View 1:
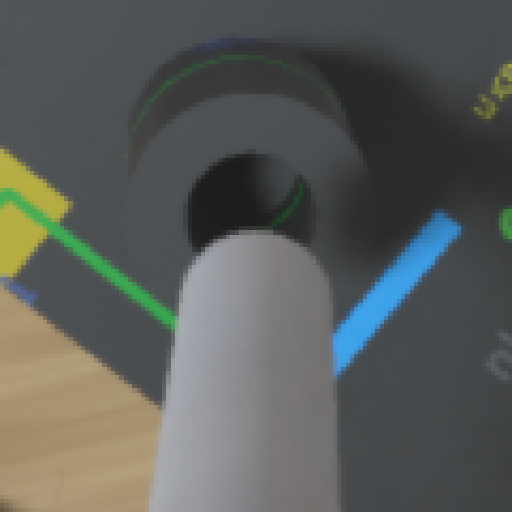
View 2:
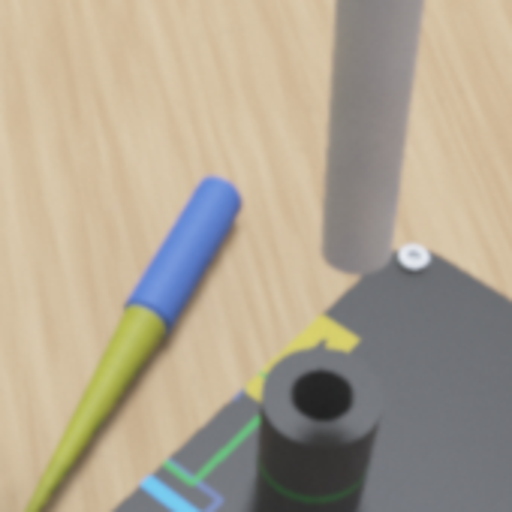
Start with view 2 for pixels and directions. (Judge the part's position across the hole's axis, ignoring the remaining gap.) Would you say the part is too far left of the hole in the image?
No

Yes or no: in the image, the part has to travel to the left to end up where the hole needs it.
Yes

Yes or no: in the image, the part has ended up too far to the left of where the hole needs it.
No

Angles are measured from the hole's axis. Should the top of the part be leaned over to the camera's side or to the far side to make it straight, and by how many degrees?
To the camera's side, 3.3 degrees.

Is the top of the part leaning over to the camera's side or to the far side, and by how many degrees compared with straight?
To the far side, 3.3 degrees.

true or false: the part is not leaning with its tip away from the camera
true

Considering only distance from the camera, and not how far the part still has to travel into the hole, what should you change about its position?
Move it closer to the camera

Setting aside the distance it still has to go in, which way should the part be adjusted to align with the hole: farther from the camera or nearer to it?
Nearer

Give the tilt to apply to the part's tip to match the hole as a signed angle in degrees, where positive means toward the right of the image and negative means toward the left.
-2.7°
